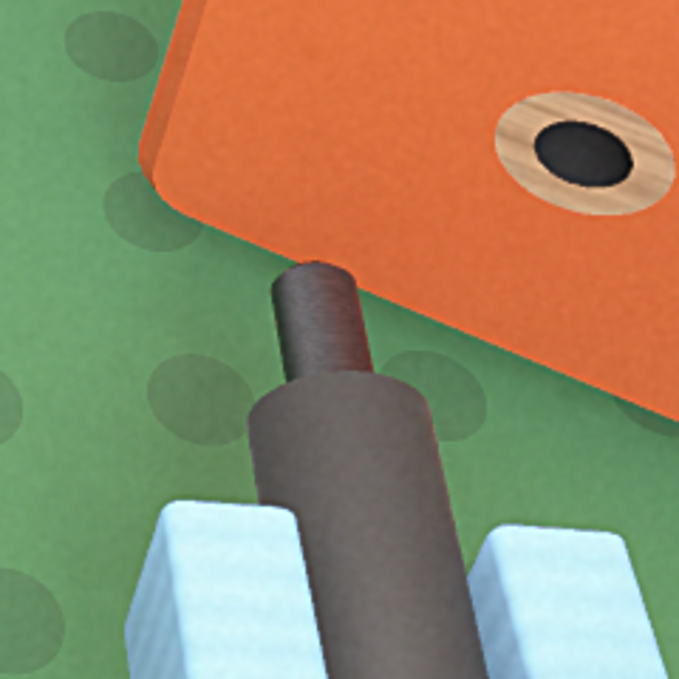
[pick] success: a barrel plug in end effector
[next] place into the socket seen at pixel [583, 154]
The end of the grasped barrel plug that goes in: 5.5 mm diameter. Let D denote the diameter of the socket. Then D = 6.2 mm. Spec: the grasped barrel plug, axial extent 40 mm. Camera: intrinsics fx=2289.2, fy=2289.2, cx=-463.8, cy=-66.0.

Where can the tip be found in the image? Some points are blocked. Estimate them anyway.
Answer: [311, 278]
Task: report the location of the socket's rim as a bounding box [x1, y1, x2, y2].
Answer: [534, 120, 633, 188]
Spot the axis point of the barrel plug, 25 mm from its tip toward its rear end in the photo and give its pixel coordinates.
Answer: [375, 625]
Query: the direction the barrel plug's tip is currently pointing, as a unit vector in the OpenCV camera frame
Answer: [0.08, -0.72, 0.69]
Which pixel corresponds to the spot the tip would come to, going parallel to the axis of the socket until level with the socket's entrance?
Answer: [374, 124]
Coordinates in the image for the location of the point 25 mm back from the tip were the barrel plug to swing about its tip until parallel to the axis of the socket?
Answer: [188, 576]
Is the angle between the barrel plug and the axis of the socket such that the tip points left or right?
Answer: Left
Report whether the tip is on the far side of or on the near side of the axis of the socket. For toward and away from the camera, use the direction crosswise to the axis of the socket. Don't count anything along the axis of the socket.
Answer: Far side
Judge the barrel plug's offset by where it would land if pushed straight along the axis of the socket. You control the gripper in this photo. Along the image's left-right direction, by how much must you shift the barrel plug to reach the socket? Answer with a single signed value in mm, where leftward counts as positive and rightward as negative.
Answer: -13.1 mm
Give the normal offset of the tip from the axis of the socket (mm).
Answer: 13.7 mm
